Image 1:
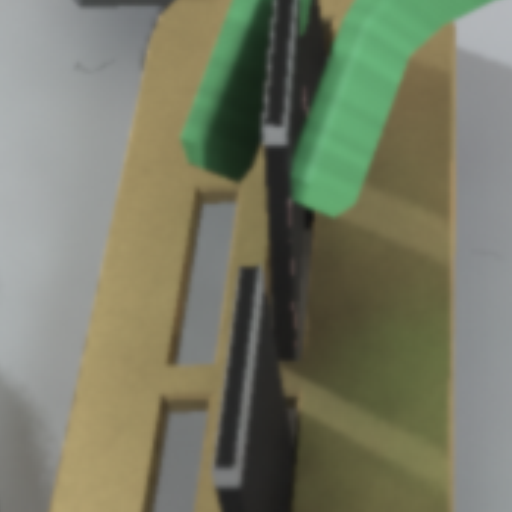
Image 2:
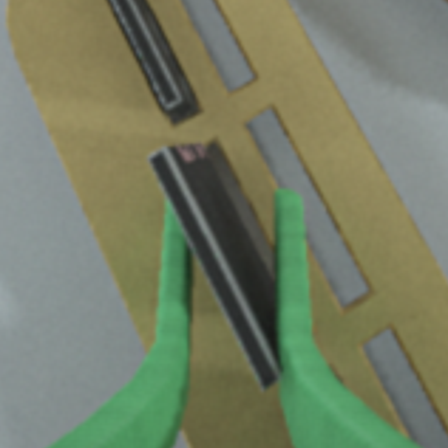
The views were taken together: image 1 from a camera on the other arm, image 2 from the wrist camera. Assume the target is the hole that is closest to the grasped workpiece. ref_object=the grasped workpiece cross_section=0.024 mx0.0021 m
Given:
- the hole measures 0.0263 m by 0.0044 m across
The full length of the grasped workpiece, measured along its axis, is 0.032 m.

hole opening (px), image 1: [289, 266]
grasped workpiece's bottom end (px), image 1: [291, 275]
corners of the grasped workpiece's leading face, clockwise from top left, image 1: [287, 196], [306, 196], [295, 362], [275, 361]
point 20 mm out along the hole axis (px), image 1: [265, 125]
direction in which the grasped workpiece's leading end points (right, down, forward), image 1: [-0.02, 0.74, 0.67]
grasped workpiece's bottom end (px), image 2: [238, 229]
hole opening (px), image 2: [247, 241]
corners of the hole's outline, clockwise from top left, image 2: [187, 157], [215, 140], [312, 331], [283, 350]
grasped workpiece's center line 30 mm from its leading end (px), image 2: [212, 260]
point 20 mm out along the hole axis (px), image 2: [250, 258]
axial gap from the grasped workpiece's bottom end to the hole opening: 0.6 mm
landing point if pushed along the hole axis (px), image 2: [238, 229]
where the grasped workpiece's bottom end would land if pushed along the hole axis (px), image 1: [292, 279]

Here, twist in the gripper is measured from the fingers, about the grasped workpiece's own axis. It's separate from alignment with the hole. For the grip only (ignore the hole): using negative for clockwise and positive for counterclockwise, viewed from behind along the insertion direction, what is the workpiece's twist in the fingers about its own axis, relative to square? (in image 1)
30°

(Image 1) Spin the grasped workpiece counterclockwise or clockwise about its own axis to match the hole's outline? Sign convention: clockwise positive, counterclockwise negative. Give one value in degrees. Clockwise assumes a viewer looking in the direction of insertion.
+1

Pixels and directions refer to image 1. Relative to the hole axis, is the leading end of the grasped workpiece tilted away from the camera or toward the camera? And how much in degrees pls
away, 3°

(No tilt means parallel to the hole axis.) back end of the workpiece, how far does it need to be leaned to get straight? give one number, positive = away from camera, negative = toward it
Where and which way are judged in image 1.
+3°

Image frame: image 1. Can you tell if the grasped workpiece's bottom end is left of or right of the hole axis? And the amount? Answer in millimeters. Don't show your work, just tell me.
right, 0.1 mm

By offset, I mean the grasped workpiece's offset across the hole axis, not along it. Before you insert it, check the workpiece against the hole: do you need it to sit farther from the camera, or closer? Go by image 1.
Farther

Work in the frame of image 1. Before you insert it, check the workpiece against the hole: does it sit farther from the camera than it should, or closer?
Closer

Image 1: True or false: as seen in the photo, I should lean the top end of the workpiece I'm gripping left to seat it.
True

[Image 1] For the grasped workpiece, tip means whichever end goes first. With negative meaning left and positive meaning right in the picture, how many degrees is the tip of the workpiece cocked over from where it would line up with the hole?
-5°
